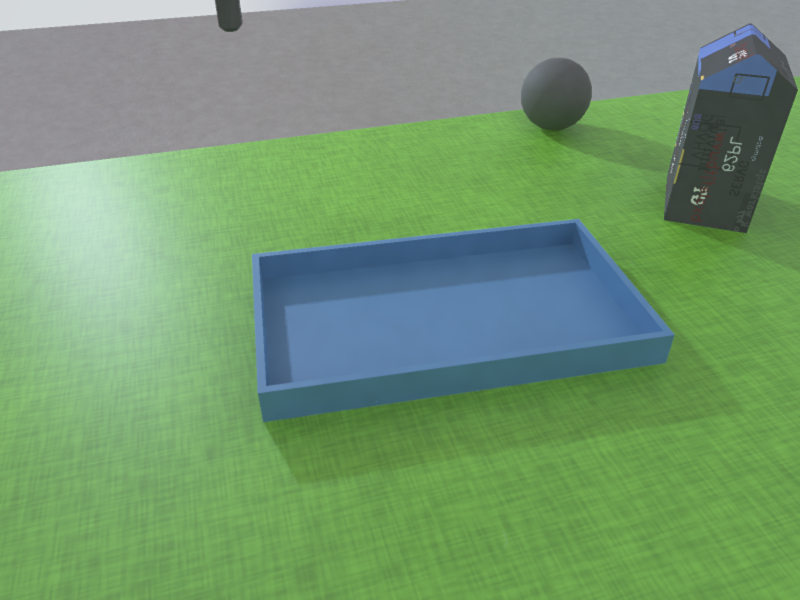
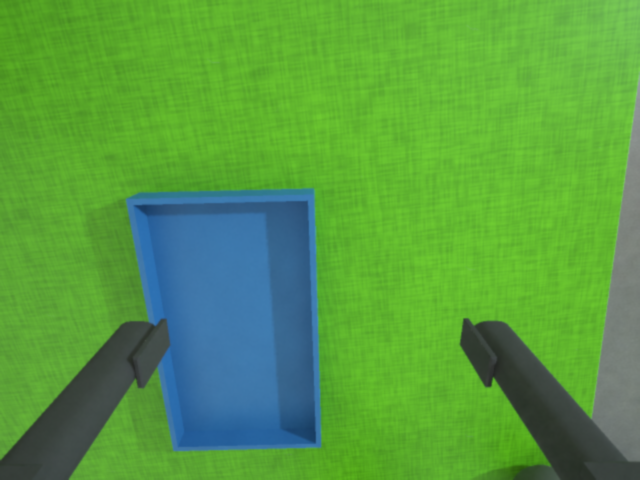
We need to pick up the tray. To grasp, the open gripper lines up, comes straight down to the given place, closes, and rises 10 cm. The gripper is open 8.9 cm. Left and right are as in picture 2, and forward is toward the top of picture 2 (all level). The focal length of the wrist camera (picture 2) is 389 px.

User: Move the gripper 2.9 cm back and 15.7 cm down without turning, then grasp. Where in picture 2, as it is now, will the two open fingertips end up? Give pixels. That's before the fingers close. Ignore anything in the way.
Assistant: [252, 245] and [377, 245]

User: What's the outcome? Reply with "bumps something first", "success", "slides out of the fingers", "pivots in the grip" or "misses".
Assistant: success

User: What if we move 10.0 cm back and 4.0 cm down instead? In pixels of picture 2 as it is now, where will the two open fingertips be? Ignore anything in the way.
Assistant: [223, 465] and [407, 464]

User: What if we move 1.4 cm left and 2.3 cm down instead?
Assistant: [153, 296] and [400, 296]

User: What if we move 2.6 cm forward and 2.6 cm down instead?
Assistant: [186, 225] and [443, 225]
